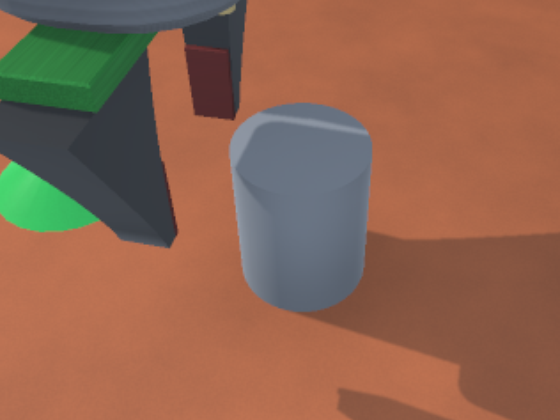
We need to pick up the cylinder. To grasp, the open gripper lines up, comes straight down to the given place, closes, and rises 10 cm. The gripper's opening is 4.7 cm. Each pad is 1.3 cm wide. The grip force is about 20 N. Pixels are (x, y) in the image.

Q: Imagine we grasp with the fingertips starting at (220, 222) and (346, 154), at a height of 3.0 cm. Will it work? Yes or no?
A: Yes
